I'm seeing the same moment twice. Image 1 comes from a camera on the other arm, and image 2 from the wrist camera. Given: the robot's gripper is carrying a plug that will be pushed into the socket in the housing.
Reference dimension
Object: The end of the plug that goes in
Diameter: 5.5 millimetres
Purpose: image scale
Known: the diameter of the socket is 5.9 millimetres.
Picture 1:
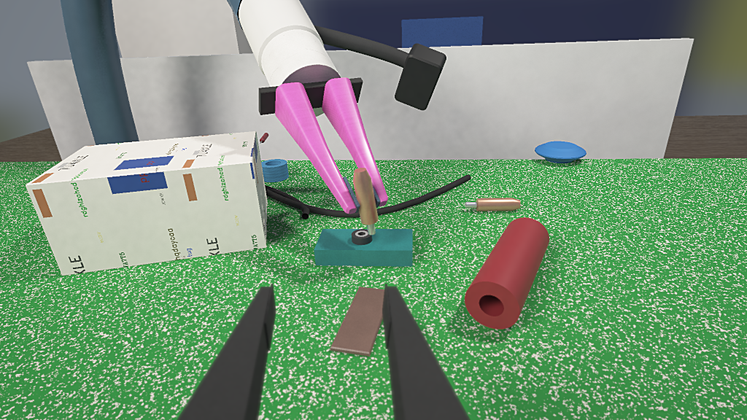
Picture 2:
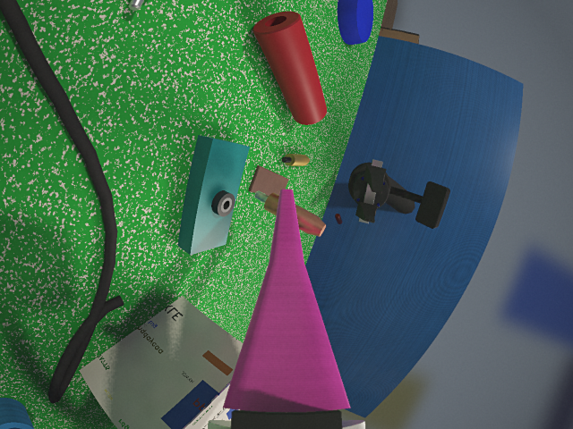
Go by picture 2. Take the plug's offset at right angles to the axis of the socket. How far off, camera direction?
13.0 mm too far from the camera.
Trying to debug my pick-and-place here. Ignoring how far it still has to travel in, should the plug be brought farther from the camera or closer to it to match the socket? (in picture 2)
Closer
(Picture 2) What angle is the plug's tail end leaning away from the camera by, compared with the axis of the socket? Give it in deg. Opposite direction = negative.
5
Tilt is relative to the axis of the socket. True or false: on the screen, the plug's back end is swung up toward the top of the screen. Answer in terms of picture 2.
False
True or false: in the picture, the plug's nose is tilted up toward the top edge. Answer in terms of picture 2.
True
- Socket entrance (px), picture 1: [361, 233]
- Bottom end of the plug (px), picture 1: [372, 233]
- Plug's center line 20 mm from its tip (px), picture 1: [367, 209]
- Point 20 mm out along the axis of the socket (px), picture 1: [360, 209]
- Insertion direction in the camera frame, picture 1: [0.04, 0.91, 0.41]
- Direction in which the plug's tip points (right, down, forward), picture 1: [0.16, 0.88, 0.45]
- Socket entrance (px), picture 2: [226, 205]
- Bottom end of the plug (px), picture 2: [256, 193]
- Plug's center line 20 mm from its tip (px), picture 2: [281, 207]
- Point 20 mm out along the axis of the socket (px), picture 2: [251, 216]
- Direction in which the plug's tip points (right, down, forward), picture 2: [-0.83, -0.46, 0.31]
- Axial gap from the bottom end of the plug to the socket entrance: 8.7 mm
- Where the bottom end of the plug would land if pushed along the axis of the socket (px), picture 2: [246, 189]
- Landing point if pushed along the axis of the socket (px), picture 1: [372, 244]
